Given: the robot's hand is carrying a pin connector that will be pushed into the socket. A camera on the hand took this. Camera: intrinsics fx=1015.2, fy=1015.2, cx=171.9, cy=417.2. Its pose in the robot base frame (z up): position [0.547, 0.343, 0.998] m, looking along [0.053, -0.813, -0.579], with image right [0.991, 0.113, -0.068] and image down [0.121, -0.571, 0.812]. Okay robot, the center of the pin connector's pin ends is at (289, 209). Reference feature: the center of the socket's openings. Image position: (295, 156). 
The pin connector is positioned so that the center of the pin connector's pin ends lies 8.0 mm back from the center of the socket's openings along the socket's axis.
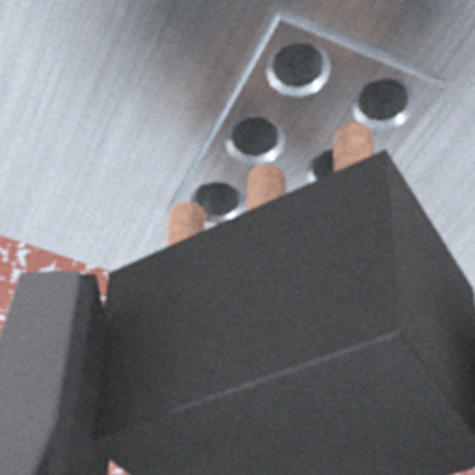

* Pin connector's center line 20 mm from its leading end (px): (289, 326)
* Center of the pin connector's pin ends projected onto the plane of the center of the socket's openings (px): (290, 168)
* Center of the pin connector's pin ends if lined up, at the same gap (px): (295, 197)
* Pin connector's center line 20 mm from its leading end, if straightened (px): (289, 326)
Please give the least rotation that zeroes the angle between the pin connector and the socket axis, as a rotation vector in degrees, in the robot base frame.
[0, 0, 0]
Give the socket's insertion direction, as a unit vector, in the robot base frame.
[0.00, 0.00, -1.00]
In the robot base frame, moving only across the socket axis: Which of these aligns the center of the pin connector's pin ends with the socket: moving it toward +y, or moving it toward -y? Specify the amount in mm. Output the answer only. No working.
2.1 mm +y
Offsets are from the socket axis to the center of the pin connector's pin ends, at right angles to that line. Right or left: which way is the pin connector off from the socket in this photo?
It's off to the left.
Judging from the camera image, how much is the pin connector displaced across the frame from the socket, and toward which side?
0.8 mm toward the left
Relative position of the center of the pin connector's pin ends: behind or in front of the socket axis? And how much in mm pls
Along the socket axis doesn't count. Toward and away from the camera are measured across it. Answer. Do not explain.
2.0 mm behind
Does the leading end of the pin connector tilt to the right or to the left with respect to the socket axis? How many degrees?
0°
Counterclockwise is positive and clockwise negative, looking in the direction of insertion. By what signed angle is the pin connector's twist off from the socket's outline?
-33°
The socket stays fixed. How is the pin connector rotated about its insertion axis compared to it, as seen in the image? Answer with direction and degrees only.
clockwise 33 degrees
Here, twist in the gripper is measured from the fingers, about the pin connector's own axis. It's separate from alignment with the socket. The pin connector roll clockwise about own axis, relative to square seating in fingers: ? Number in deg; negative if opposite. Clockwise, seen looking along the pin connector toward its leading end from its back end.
-30
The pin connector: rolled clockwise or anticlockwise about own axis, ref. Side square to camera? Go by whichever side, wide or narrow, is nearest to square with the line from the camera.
Anticlockwise
